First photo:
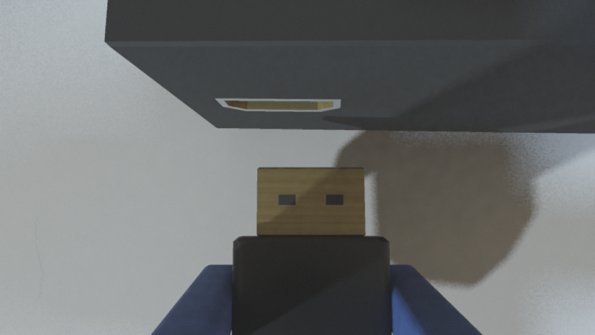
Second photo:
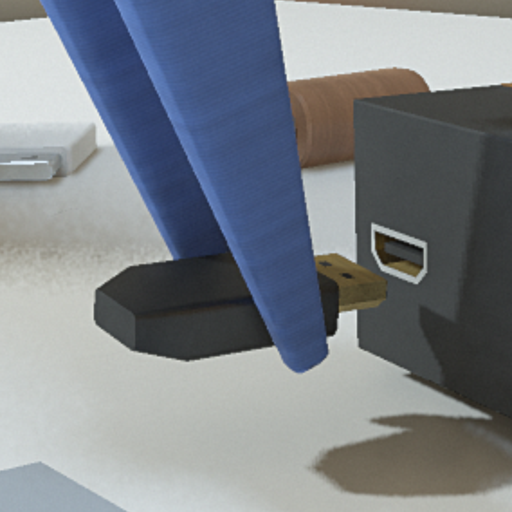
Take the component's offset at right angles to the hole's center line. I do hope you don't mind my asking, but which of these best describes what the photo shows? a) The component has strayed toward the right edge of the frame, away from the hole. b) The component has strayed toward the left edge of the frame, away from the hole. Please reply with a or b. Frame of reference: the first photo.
a
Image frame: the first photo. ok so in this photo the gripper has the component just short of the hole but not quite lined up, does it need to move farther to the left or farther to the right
farther to the left
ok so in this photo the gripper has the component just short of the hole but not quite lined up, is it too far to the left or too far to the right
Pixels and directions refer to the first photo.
too far to the right
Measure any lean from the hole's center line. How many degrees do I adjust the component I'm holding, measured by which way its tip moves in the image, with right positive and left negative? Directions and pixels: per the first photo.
2°
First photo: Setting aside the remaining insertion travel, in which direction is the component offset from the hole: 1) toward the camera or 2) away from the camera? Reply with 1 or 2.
2
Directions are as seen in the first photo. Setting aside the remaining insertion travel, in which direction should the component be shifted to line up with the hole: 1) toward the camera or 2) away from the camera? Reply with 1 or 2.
1
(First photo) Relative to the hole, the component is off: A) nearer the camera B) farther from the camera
B
